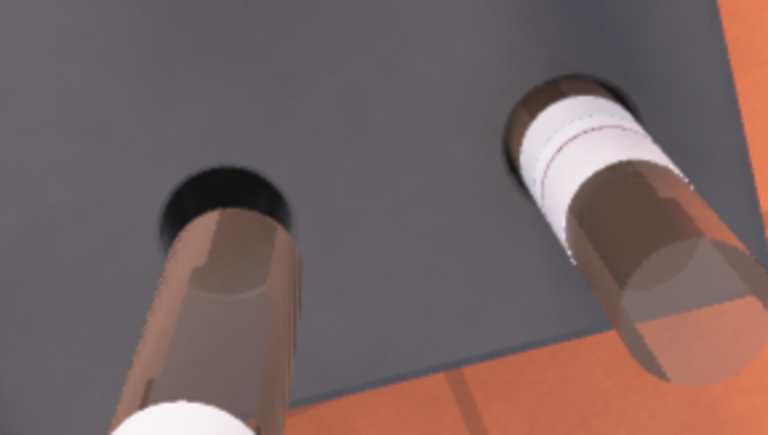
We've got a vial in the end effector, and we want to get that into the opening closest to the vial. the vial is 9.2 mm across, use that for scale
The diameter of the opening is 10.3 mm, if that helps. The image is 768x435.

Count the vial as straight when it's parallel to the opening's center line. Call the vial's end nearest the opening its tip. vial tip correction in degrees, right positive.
-6
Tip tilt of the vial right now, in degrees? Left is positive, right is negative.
-6°
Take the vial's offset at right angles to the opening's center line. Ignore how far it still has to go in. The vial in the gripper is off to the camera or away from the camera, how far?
To the camera, 4.7 mm.
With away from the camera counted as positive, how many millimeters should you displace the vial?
4.7 mm
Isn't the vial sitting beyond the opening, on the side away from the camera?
No
